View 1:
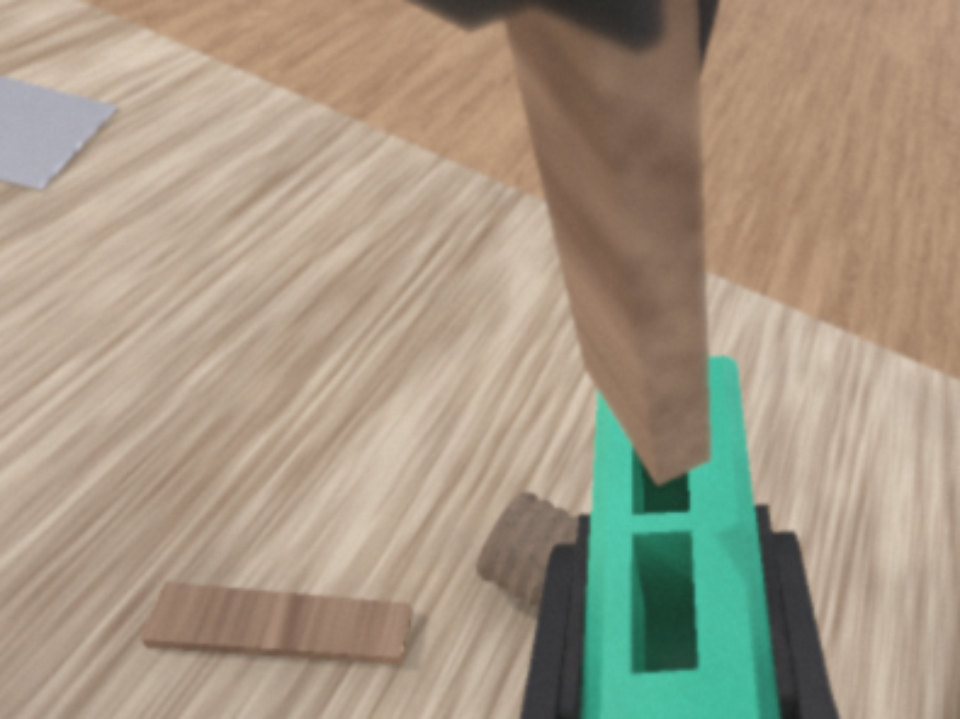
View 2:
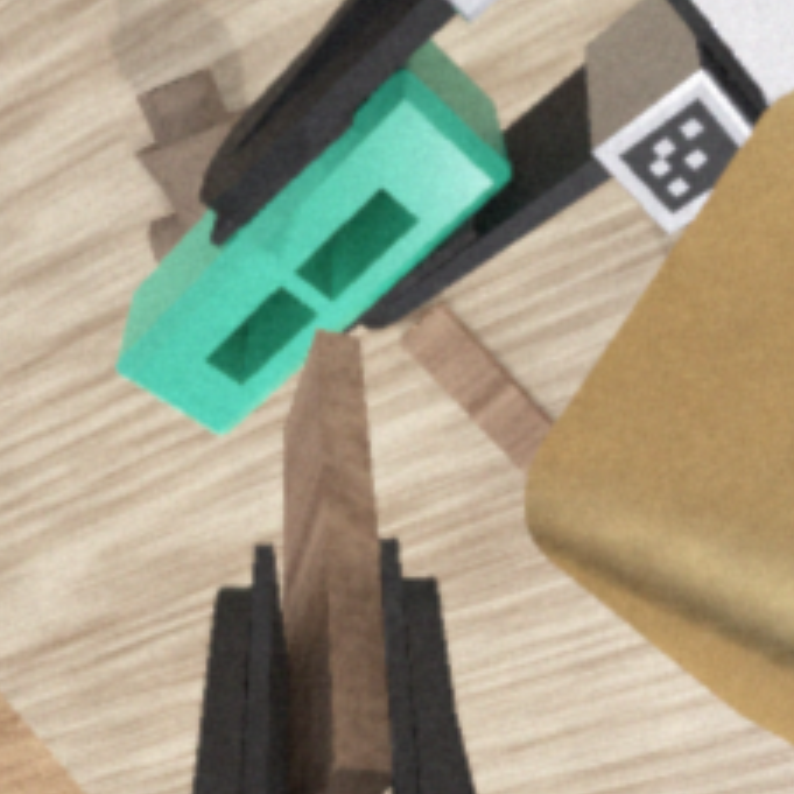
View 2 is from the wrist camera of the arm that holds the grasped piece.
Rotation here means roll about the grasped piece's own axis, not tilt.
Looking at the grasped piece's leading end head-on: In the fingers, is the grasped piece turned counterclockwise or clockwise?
counterclockwise

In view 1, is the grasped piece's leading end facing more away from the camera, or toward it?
away
